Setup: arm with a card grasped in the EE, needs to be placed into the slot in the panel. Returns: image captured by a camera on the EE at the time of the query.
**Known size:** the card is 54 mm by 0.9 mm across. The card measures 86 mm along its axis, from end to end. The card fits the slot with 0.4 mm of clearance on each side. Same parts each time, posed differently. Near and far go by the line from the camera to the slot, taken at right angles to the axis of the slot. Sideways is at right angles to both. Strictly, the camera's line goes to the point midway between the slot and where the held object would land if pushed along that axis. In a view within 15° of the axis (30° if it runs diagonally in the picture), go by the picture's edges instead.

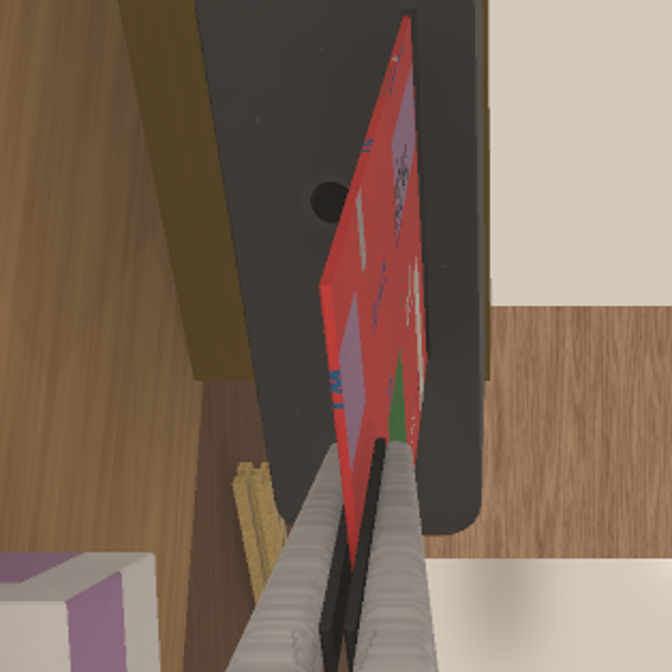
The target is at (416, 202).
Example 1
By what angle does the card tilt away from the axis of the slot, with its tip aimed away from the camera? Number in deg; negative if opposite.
0
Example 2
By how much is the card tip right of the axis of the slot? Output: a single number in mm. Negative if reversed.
0.0
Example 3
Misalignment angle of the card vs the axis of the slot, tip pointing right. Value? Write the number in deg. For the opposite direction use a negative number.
0
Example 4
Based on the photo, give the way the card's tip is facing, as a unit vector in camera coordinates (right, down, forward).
[0.00, -0.61, 0.79]
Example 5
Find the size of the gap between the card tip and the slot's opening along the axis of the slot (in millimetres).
0.9 mm

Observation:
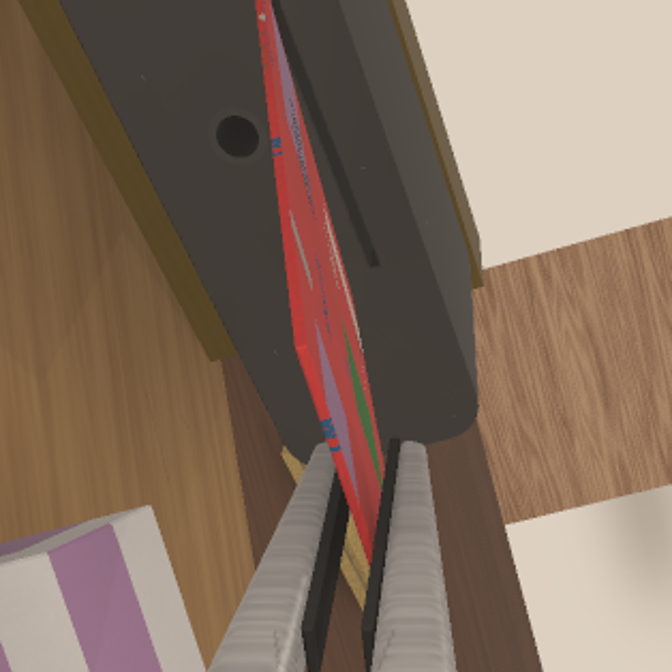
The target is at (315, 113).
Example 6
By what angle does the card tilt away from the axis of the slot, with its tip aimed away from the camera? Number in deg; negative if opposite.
-3
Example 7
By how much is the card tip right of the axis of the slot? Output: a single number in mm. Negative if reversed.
0.1
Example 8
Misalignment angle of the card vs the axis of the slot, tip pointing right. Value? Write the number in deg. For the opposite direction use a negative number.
-10
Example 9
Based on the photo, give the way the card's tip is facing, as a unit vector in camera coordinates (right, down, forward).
[-0.20, -0.70, 0.69]
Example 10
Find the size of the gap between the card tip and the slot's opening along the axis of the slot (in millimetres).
13.7 mm

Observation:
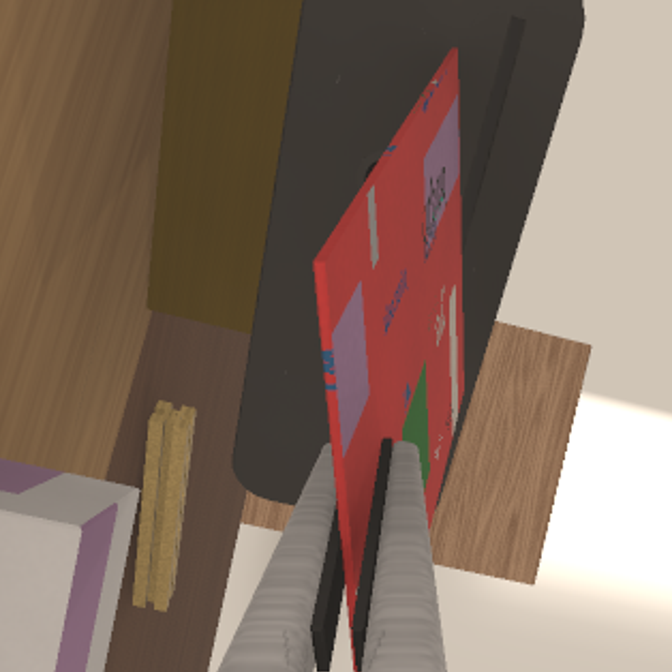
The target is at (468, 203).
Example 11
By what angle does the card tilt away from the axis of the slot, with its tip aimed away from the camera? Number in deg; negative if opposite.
3
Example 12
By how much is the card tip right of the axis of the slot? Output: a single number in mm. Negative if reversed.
-1.3
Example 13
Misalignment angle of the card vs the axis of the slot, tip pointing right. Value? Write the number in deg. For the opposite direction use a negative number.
5
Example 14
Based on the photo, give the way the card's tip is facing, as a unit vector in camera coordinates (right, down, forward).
[0.08, -0.55, 0.83]
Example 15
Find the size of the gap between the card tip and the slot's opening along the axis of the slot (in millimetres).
2.1 mm

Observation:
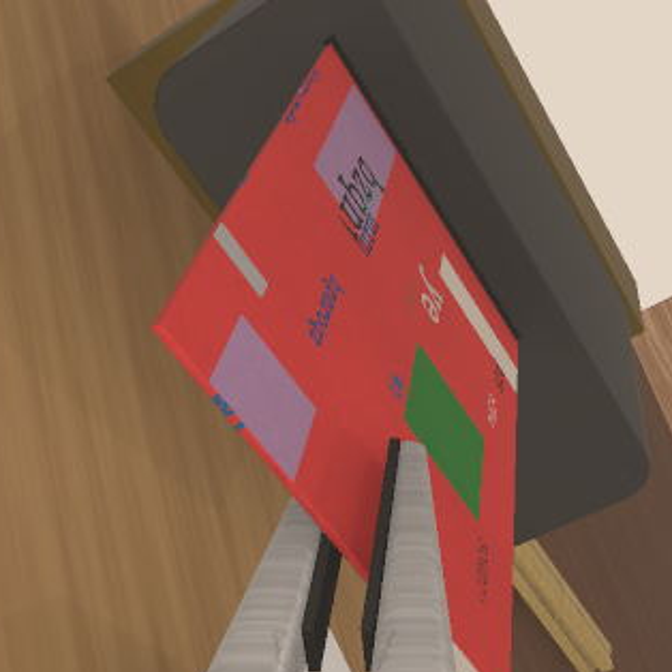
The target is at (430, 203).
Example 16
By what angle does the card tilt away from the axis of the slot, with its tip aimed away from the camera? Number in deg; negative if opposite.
0
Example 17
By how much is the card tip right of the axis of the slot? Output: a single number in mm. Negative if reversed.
0.0
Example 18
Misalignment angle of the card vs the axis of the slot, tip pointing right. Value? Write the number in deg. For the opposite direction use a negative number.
0
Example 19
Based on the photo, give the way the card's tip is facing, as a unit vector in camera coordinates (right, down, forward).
[0.02, -0.60, 0.80]
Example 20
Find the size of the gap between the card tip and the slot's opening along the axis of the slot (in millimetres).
1.2 mm

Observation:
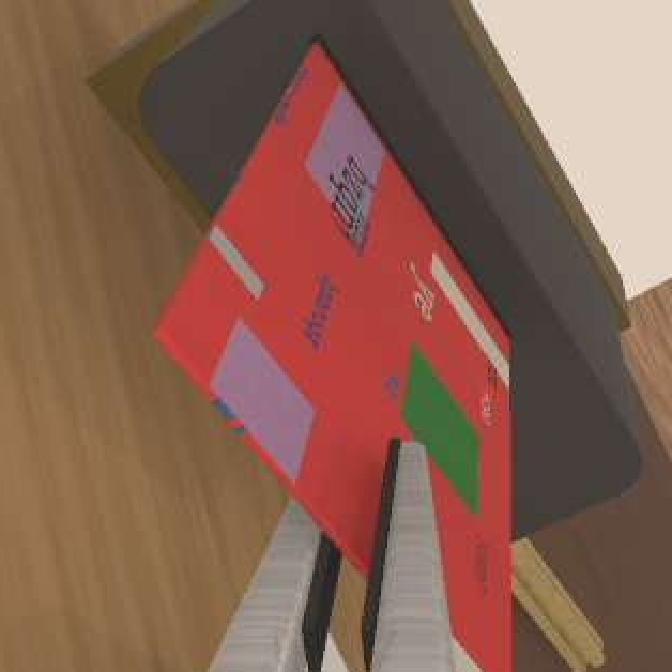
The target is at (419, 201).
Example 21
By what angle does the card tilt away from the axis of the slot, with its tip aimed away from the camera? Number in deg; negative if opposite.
0
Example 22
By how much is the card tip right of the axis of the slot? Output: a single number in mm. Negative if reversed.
0.0
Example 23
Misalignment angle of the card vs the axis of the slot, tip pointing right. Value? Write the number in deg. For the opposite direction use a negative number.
0
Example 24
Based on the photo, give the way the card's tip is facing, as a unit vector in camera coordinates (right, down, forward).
[0.00, -0.61, 0.79]
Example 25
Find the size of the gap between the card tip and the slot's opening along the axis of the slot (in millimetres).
0.6 mm

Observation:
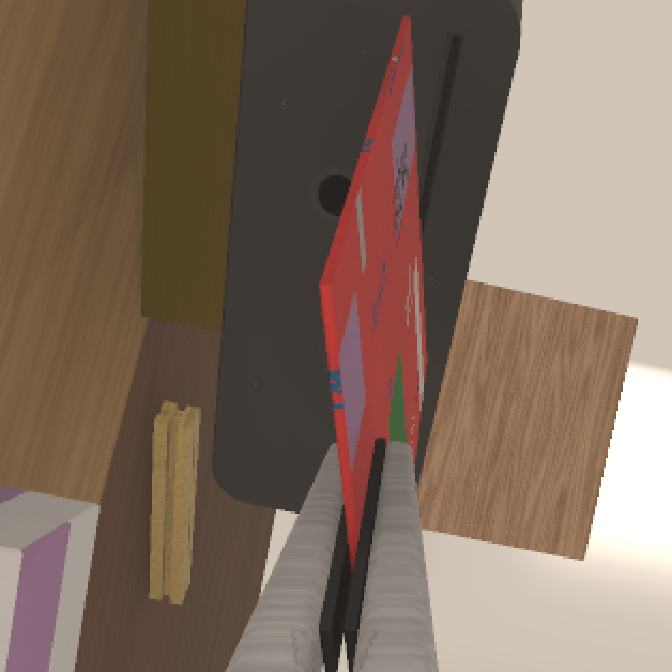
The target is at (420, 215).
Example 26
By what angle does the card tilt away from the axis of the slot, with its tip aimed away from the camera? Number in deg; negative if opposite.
2
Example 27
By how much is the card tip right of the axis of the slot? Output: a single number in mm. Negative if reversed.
-0.9
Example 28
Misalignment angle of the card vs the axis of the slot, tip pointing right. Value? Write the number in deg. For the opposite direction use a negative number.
-1
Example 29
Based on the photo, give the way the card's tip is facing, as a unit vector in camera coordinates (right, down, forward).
[0.00, -0.61, 0.79]
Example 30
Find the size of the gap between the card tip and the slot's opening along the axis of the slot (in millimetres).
3.6 mm

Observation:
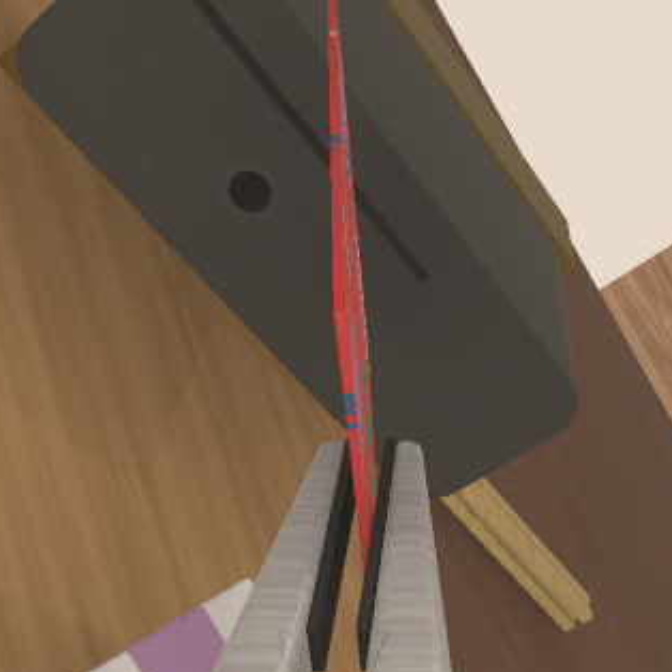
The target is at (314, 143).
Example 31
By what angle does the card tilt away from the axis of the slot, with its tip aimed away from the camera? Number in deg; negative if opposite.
-1
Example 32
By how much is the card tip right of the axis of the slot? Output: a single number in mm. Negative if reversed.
6.0
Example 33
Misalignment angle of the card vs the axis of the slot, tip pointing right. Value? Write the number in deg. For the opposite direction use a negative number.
-7
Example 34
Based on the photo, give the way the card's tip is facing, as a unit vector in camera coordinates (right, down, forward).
[-0.13, -0.66, 0.74]
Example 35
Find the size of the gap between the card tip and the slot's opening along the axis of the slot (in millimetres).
3.7 mm

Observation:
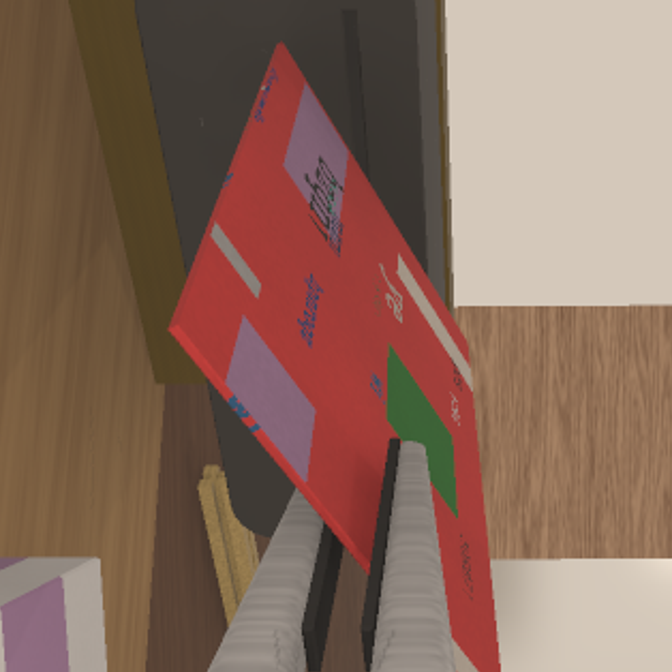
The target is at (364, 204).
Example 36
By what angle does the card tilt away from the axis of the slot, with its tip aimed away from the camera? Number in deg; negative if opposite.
1
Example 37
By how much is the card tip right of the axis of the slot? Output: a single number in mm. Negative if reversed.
2.6
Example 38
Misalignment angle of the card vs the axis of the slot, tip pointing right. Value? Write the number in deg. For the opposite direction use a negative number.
-3
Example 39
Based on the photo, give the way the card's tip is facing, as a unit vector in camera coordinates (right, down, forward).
[-0.07, -0.60, 0.79]
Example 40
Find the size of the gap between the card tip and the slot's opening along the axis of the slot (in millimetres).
0.8 mm
